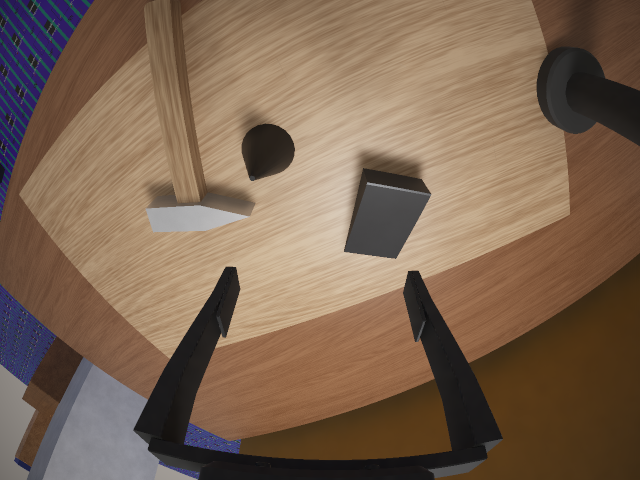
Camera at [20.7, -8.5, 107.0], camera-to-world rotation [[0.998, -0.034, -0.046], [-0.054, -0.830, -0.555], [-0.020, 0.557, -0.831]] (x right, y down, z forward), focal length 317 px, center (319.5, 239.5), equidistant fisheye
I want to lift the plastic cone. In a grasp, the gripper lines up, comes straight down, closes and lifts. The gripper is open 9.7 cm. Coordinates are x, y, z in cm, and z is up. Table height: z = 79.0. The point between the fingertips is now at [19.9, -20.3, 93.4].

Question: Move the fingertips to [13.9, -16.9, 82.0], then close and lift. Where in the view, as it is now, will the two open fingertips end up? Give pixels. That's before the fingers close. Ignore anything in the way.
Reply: [197, 162] and [307, 161]

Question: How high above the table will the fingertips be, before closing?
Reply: 3.0 cm

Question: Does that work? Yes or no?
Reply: Yes
